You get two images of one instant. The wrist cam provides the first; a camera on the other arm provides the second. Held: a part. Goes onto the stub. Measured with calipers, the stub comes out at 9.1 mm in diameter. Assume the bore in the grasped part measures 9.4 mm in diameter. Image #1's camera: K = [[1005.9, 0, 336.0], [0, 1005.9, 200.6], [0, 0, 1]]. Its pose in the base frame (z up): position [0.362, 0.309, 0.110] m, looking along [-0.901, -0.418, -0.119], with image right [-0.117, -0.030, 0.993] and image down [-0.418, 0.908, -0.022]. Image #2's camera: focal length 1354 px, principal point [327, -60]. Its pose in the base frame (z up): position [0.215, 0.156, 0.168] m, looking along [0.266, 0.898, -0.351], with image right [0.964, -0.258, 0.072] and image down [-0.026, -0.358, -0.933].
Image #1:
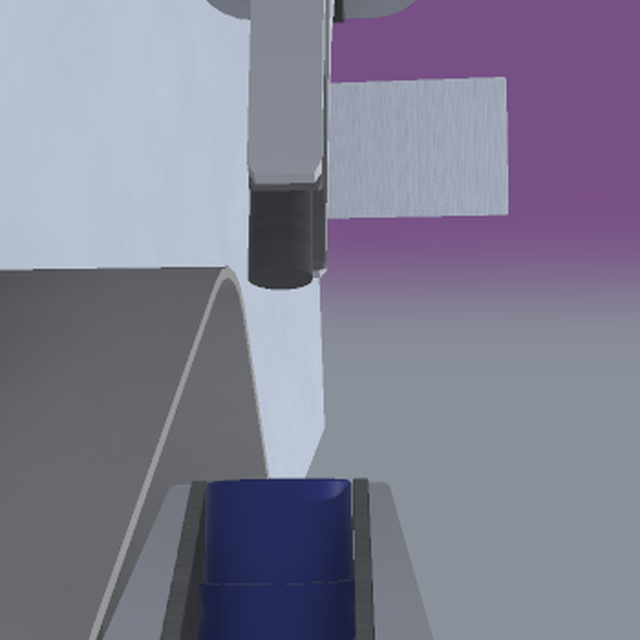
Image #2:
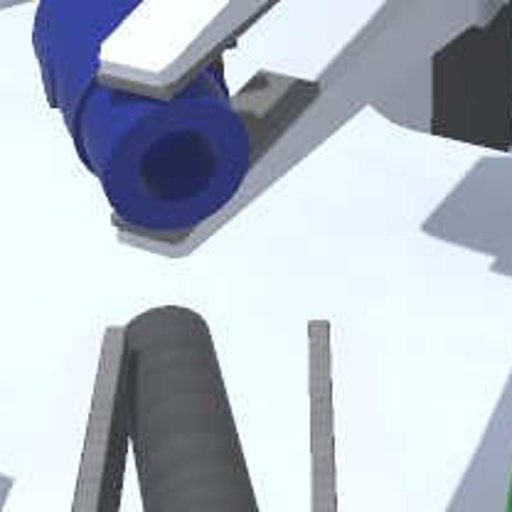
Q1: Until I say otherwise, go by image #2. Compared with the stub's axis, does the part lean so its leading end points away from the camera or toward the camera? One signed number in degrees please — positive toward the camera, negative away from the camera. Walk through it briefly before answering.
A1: Leading end at [178, 166]
30 mm back along its center line: [115, 48]
If it were straight, that would be at [143, 44]
The difference has a component of 4.4 px toward the camera
At about 6.58 px/mm, that's 4.4 / 6.58 = 0.7 mm
Its back end leans asin(0.7 / 30) = 1° that way, so its leading end points away from the camera
So: -1
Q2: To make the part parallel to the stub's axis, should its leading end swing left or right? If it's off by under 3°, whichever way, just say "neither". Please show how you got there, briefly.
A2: Leading end at [178, 166]
30 mm back along its center line: [115, 48]
If it were straight, that would be at [143, 44]
The difference has a component of 28.4 px left
At about 7.6 px/mm, that's 28.4 / 7.6 = 3.7 mm
Its back end leans asin(3.7 / 30) = 7° that way, so its leading end points right
So: left
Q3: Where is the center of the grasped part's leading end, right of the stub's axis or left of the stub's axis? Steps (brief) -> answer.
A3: Leading end at [178, 166], stub at [163, 344]
Gap along the axis ≈ 28.3 mm
Pushed straight on, it lands at [225, 327]
Its miss has a component of 64.2 px right
Scale that way ≈ 10.65 px/mm
Offset = 64.2 / 10.65 = 6.0 mm
So: right
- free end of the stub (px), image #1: [280, 278]
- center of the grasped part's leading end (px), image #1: [279, 481]
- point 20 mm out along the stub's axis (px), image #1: [278, 423]
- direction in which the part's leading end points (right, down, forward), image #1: [-0.02, -0.95, 0.30]
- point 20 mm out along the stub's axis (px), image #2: [136, 222]
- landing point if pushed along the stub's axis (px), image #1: [281, 262]
